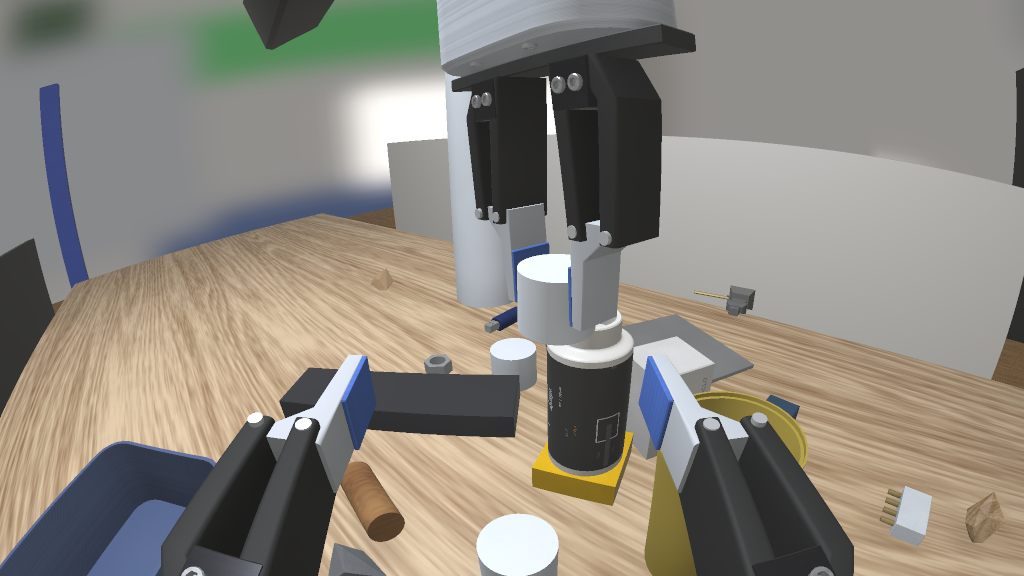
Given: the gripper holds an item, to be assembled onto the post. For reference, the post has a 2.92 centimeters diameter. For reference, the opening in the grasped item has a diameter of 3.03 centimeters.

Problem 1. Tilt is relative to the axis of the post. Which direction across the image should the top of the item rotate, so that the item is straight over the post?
Left

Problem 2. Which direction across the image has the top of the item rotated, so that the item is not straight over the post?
Right

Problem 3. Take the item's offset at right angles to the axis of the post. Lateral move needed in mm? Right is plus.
15 mm

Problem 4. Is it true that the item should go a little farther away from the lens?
Yes

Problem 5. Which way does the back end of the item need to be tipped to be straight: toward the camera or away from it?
The back end needs to be tipped away from the camera.

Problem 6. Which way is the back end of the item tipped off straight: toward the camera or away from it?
The back end is tipped toward the camera.

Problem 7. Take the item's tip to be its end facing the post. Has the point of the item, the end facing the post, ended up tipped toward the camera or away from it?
Away from it
